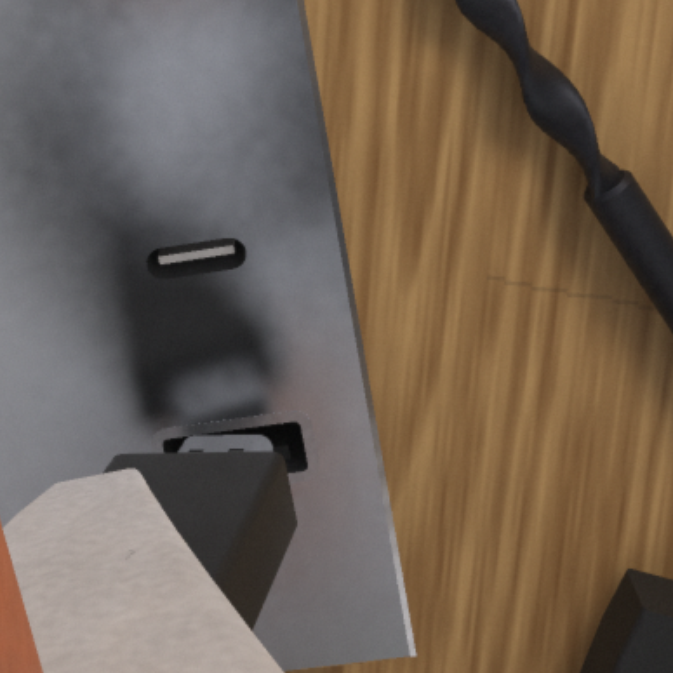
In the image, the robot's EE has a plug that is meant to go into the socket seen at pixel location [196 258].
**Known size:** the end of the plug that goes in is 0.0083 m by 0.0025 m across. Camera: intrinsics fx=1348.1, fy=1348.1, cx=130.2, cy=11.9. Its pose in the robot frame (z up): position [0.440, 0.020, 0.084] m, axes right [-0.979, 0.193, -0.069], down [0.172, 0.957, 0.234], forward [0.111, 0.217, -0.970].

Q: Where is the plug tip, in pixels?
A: [228, 446]
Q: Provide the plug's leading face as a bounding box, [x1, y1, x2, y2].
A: [184, 433, 273, 460]
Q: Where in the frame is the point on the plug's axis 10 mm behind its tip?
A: [194, 507]
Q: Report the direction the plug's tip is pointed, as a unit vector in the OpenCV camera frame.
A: [0.35, -0.20, 0.92]
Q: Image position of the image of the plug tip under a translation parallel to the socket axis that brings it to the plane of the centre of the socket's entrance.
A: [228, 433]
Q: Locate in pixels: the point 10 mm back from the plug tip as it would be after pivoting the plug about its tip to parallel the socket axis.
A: [228, 514]
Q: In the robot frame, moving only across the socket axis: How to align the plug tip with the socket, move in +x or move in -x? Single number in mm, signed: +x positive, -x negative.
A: -0.2
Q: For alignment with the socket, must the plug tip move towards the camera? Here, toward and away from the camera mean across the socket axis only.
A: Yes
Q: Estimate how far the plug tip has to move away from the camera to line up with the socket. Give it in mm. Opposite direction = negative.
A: -16.7
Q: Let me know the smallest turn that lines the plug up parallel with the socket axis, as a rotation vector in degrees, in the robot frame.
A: [-4, -16, 0]
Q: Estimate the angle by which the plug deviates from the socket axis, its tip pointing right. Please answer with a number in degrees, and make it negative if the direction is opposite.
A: 16
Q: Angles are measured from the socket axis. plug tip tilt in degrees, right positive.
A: 16
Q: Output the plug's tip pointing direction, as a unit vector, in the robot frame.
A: [-0.27, 0.08, -0.96]
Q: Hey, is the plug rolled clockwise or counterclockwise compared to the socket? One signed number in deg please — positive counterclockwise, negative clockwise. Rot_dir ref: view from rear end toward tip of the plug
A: 2
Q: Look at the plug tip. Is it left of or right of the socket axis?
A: Right
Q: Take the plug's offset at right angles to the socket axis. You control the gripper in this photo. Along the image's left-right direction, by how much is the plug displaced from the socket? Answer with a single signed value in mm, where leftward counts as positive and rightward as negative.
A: -3.2 mm
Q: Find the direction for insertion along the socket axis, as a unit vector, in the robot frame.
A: [0.00, 0.00, -1.00]
